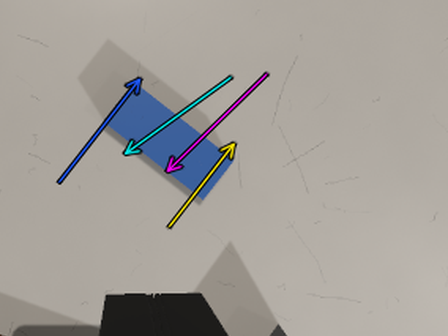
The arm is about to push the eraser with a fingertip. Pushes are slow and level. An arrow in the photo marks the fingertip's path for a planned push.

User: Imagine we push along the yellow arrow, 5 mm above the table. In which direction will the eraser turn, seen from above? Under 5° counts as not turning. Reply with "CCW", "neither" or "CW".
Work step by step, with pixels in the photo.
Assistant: The push goes from [169, 226] to [233, 144].
In the photo, it goes mostly up.
The center of mass is at [167, 139].
The push's line passes right of the center of mass.
Pushing up, right of the center of mass, turns it counterclockwise.
Answer: CCW
